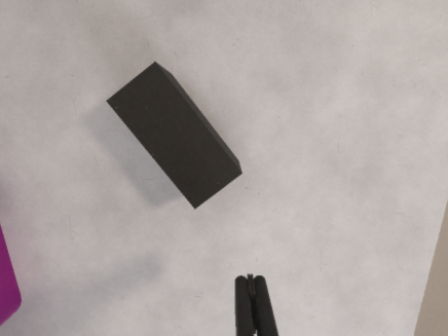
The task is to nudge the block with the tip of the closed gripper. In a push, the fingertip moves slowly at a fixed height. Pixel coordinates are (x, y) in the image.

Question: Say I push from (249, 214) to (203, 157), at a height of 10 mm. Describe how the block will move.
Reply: It slides along with almost no turn.
